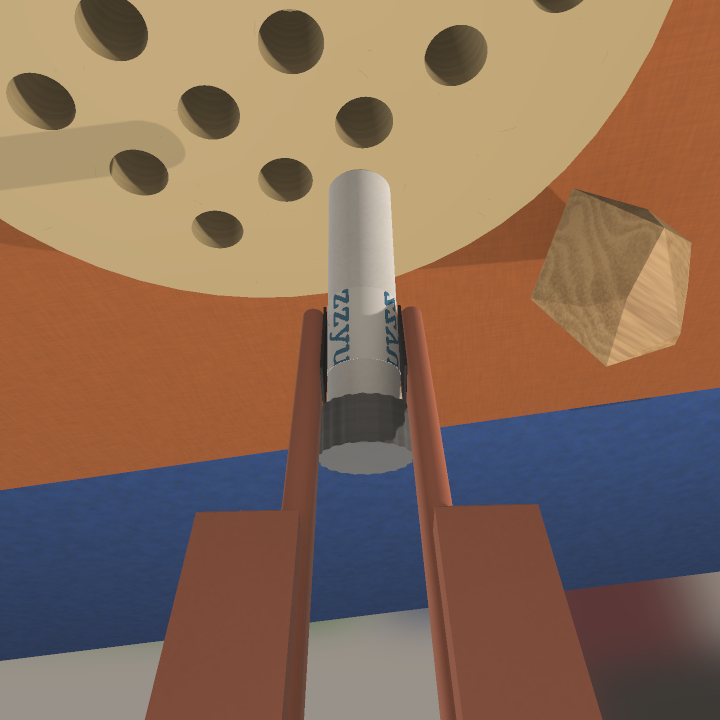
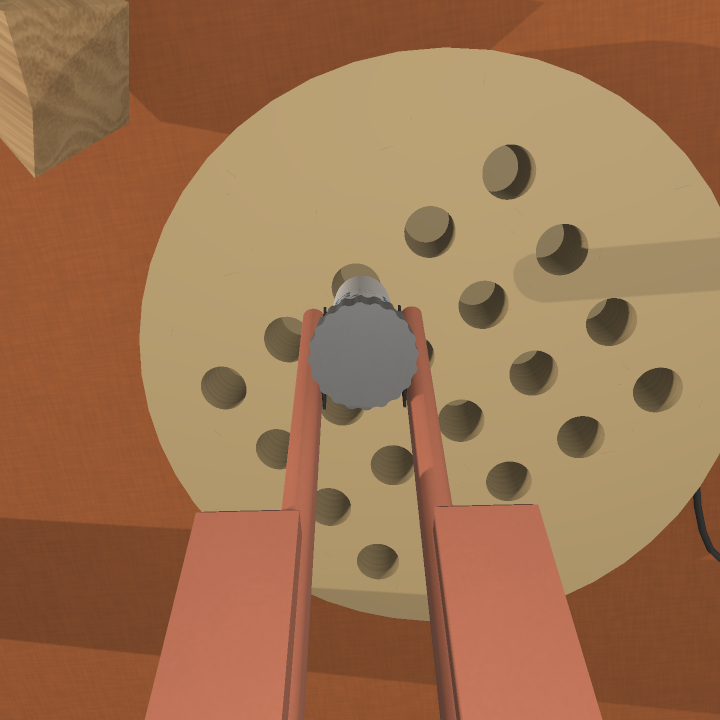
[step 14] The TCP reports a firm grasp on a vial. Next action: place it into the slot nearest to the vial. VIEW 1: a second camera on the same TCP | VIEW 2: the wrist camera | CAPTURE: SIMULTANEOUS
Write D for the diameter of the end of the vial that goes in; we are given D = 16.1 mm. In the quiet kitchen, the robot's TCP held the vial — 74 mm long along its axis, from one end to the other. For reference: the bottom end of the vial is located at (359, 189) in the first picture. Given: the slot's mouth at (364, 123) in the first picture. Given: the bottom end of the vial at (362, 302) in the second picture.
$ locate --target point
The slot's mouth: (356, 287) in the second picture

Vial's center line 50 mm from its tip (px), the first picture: (363, 356)
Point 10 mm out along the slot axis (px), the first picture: (367, 145)
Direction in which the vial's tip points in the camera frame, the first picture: [-0.02, -0.88, 0.48]
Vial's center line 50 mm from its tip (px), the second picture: (362, 333)
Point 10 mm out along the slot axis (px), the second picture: (354, 294)
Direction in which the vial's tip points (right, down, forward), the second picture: [0.00, -0.22, 0.98]
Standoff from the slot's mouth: 26.3 mm
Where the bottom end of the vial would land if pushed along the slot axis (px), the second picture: (366, 283)
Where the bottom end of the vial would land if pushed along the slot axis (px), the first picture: (351, 128)

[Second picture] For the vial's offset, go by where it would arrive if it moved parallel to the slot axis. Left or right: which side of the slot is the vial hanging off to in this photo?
right

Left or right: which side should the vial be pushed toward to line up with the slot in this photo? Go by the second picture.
left

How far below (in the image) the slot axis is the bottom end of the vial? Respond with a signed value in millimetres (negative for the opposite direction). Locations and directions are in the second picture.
-1.6

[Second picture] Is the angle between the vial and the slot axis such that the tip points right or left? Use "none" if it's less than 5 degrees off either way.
none

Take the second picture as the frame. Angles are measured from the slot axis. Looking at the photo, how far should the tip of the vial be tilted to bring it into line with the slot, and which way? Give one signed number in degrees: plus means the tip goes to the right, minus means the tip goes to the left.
3.6°

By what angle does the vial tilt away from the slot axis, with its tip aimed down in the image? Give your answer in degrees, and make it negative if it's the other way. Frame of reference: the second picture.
6.5

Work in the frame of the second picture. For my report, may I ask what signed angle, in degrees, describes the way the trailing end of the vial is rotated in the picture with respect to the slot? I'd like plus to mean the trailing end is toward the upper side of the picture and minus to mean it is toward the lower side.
+6.5°
